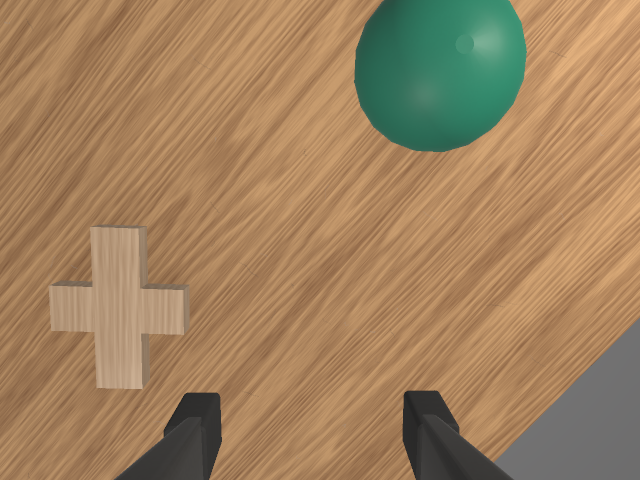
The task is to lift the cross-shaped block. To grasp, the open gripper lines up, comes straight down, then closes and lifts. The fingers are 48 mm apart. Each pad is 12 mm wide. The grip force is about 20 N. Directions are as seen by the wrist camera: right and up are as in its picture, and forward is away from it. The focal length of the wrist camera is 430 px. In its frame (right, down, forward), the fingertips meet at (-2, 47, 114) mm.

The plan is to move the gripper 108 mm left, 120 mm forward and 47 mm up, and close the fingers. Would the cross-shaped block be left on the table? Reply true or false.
false

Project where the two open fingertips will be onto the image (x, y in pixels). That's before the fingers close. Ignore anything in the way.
(73, 240) and (162, 240)

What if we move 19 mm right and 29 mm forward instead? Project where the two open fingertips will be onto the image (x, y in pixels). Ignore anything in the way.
(297, 381) and (441, 380)

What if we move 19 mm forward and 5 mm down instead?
(235, 410) and (390, 408)

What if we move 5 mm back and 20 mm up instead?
(217, 347) and (406, 346)
